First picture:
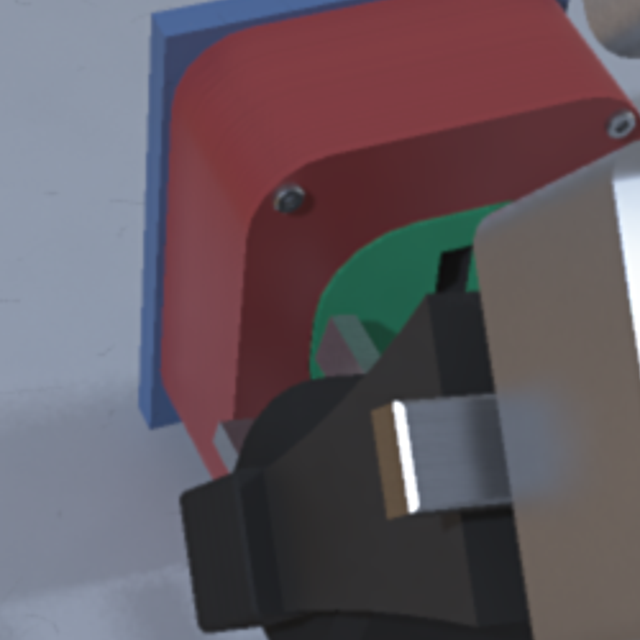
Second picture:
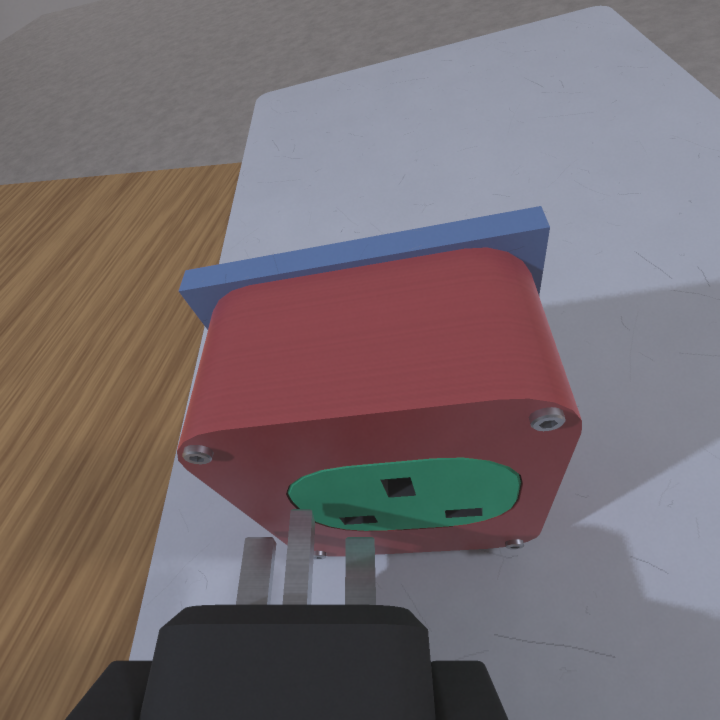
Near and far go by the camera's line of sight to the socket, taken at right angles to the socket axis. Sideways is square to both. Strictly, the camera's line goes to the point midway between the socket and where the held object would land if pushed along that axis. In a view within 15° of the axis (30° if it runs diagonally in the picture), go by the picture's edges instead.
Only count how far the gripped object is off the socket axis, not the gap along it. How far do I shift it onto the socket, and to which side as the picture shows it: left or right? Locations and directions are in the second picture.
19 mm to the right

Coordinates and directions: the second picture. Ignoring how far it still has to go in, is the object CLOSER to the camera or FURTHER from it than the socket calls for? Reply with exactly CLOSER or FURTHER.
FURTHER
